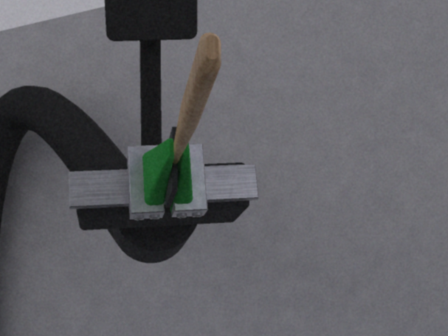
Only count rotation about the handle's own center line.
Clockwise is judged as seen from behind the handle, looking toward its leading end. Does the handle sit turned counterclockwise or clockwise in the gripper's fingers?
Counterclockwise

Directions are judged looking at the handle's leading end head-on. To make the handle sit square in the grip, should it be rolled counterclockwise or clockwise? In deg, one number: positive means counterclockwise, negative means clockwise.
4
